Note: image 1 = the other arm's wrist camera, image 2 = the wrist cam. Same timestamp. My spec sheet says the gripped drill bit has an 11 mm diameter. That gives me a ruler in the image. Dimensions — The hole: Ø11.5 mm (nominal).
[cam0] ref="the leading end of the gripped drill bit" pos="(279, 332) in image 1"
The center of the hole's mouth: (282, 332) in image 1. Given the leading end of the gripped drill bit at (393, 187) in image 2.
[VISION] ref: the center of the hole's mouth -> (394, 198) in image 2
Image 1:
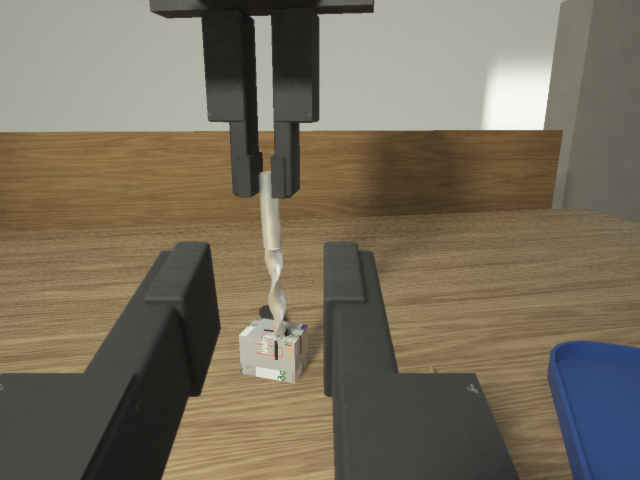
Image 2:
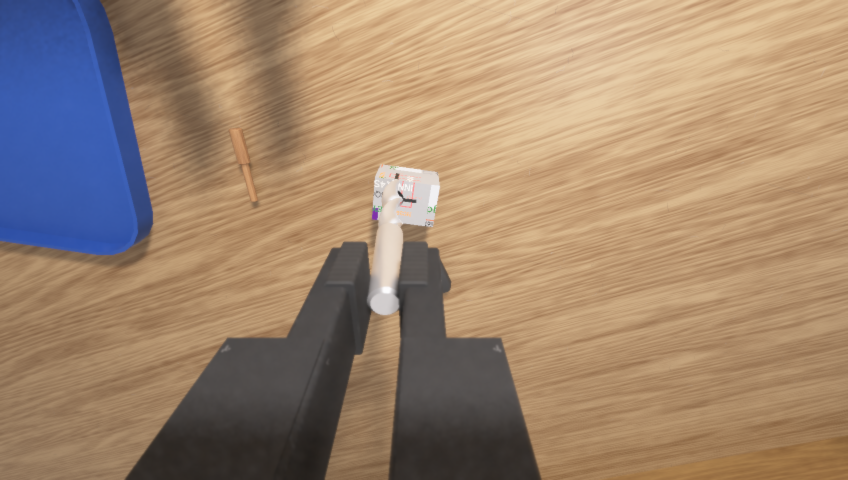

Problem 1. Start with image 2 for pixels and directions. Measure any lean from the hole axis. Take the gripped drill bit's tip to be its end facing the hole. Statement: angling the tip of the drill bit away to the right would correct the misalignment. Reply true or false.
true

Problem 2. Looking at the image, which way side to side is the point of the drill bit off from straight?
Left

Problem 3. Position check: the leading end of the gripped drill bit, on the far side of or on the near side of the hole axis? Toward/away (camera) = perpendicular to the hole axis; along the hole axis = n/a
Near side
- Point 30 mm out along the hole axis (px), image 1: (282, 289)
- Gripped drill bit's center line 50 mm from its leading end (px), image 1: (273, 255)
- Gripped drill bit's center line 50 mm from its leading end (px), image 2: (390, 228)
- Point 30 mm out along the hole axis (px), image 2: (389, 219)
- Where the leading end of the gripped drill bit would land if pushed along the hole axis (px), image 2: (393, 184)
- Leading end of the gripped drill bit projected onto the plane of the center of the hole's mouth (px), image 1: (279, 339)

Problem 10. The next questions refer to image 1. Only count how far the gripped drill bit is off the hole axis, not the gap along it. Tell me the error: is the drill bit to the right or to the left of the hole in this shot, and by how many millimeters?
To the left, 2.2 millimeters

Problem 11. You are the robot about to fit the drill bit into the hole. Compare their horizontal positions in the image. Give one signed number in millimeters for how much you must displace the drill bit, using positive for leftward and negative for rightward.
-2.2 mm
